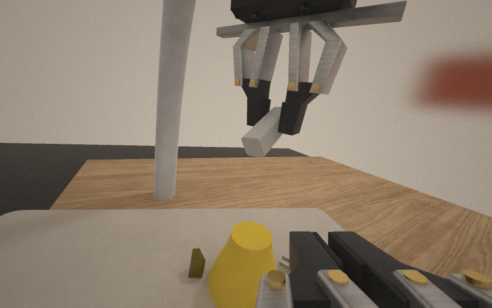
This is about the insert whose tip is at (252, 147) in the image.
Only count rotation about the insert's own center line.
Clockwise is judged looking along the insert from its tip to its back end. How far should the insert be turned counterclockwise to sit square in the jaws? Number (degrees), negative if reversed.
-9
